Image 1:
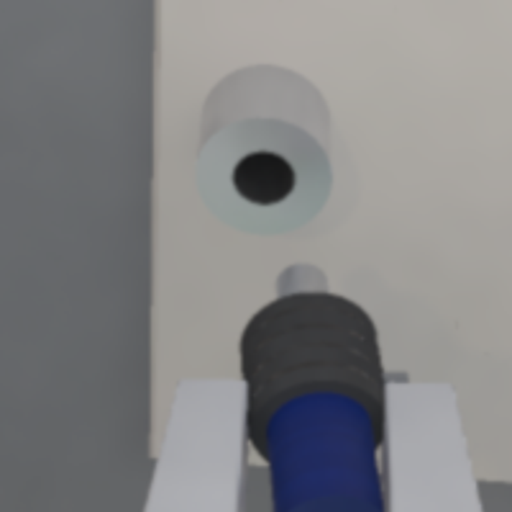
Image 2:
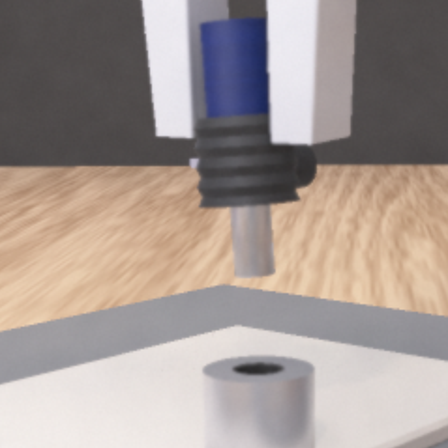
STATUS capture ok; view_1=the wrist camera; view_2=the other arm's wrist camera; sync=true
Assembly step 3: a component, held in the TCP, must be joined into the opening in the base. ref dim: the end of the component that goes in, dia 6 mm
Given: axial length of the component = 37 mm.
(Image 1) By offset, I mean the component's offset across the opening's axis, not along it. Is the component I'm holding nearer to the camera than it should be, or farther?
It's farther than it should be.
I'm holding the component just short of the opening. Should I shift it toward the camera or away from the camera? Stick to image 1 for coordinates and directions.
I should shift it toward the camera.
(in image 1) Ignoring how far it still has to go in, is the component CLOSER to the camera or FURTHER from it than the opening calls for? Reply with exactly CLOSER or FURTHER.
FURTHER
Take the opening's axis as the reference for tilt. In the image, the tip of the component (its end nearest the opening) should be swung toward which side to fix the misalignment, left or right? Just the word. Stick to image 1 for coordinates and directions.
right
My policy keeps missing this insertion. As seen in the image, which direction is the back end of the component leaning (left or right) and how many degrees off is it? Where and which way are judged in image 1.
Right, 4.7 degrees
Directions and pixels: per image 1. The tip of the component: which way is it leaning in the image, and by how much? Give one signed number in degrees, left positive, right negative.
4.7°
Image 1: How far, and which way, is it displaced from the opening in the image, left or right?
4.6 mm right
